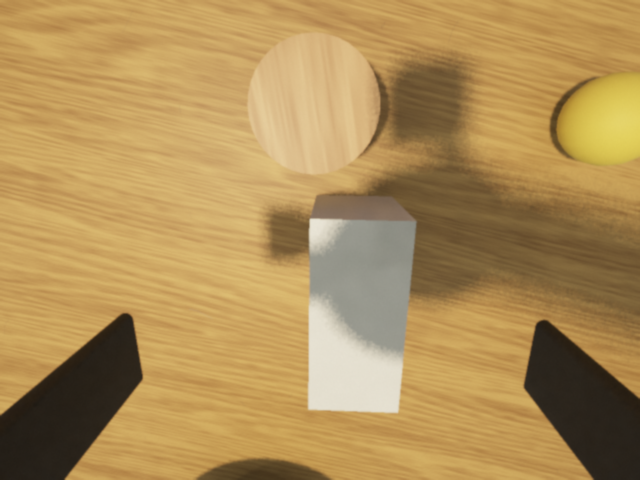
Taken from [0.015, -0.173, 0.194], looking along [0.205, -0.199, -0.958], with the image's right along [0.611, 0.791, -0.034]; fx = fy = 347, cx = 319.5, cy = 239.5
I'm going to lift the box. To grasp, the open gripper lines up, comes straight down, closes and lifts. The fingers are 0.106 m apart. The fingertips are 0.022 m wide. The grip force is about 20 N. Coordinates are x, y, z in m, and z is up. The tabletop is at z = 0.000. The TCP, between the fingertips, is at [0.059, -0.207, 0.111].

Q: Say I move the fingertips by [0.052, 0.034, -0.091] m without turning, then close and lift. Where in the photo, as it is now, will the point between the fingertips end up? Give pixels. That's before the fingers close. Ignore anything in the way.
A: [440, 286]

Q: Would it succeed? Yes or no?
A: No

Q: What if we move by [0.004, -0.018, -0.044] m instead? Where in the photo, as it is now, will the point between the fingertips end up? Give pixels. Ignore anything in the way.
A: [300, 317]

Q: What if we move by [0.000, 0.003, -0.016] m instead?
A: [338, 316]
